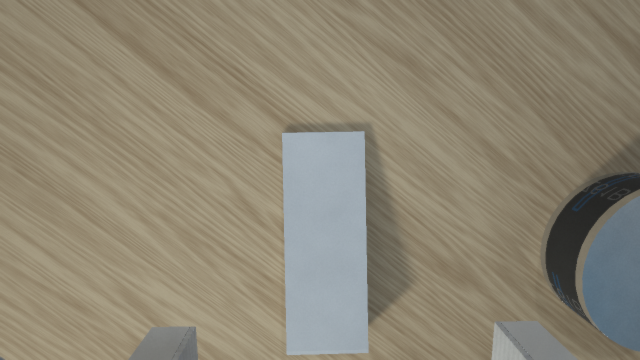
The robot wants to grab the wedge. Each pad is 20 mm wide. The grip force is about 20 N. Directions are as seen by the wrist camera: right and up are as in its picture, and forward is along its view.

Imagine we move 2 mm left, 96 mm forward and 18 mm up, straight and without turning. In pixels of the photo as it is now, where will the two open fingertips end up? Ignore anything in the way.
(247, 248) and (415, 246)

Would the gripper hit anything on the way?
Yes.
